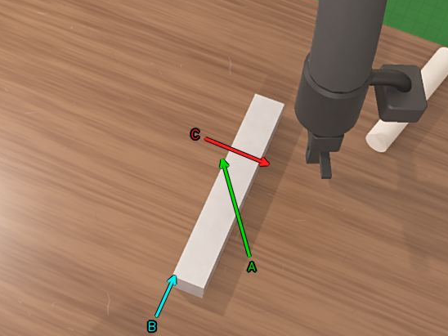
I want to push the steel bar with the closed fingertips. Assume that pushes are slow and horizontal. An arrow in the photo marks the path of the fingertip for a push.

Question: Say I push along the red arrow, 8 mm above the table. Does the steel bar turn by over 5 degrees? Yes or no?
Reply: Yes
